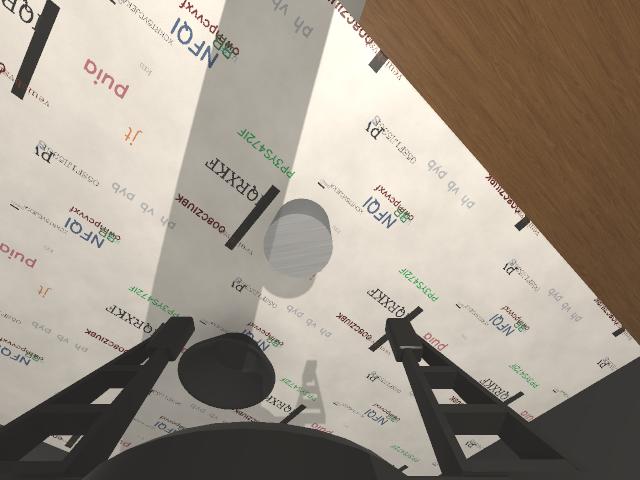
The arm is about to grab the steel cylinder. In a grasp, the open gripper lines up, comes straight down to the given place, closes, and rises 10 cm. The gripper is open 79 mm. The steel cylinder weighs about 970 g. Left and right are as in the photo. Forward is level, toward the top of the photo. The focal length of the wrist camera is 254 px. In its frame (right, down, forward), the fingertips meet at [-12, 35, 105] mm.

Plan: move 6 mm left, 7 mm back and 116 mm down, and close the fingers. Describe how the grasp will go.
It's held firmly, and lifts cleanly.

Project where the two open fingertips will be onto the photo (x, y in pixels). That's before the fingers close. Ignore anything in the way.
[250, 239] and [342, 240]
